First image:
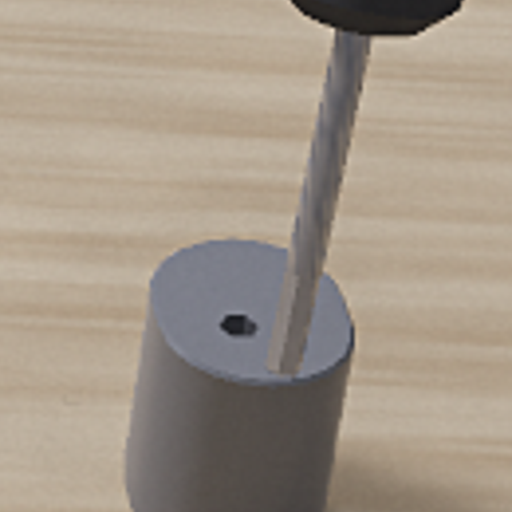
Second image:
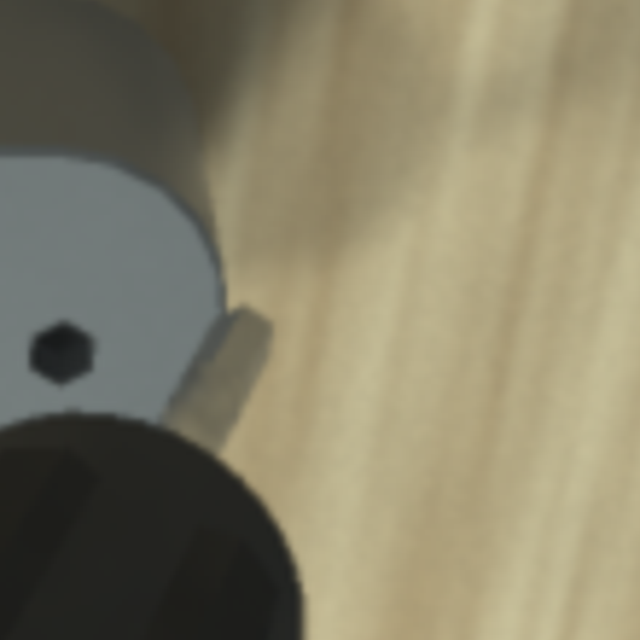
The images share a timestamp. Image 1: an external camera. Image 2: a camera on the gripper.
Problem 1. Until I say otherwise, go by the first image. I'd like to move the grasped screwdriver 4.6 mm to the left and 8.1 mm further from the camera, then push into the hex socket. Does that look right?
No. Swing the grasped screwdriver's tail end 2° to the left and 16° nearer to the camera, pivoting on its leading end. Then make that move, and push it straight in.
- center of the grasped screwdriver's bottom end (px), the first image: (282, 370)
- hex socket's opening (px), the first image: (239, 326)
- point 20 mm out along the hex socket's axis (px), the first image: (267, 154)
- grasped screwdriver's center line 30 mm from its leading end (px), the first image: (346, 67)
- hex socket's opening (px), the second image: (62, 353)
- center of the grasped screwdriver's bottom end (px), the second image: (243, 335)
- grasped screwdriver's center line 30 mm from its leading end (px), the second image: (131, 545)
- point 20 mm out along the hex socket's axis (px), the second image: (79, 539)
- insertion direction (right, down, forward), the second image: [0.00, -0.54, 0.84]
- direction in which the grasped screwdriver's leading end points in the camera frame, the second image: [0.25, -0.42, 0.87]
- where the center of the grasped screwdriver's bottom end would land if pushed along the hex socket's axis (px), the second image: (240, 318)
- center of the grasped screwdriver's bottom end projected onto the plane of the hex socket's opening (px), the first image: (279, 387)
